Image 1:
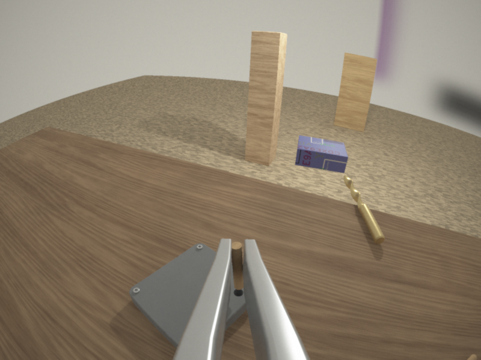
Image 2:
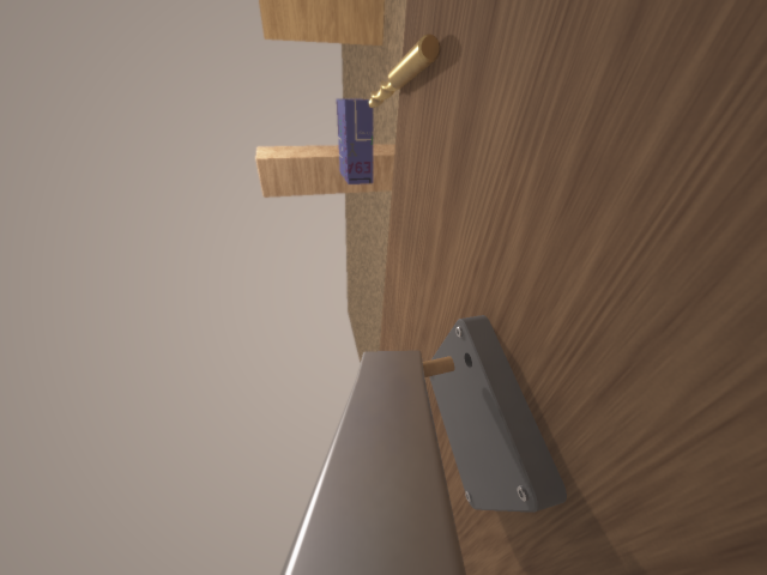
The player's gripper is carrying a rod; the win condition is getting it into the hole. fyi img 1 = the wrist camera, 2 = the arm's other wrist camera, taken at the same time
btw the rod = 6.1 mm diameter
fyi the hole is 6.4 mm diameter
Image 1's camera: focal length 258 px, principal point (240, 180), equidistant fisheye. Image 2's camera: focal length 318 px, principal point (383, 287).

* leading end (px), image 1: (238, 286)
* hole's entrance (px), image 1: (238, 292)
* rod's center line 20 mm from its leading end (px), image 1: (237, 264)
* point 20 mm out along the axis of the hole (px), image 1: (239, 274)
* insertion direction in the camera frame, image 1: [-0.04, 0.86, 0.51]
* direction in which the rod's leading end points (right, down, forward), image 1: [0.04, 0.89, 0.46]
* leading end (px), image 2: (451, 363)
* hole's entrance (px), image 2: (468, 360)
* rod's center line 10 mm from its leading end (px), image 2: (428, 368)
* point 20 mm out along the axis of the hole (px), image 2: (422, 369)
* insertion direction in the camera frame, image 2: [0.97, -0.12, 0.23]
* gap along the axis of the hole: 7.5 mm
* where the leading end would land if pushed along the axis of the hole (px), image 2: (468, 360)
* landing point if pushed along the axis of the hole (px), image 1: (238, 292)
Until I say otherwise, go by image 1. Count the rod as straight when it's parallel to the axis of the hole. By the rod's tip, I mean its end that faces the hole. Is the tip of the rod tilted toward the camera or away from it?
toward
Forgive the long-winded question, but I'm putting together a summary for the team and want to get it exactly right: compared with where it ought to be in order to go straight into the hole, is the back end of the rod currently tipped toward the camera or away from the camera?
Away
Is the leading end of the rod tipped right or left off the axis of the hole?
right
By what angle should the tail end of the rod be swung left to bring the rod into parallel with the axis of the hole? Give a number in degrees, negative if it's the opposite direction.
-4.7
